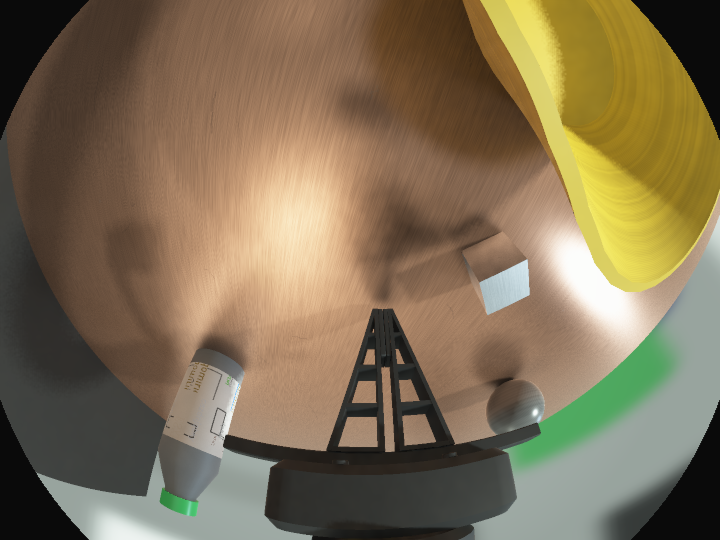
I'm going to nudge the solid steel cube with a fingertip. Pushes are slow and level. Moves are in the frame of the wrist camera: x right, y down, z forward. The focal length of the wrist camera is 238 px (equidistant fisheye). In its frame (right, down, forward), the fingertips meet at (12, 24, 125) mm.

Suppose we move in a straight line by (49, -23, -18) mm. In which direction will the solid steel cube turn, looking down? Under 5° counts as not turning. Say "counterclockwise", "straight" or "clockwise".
straight
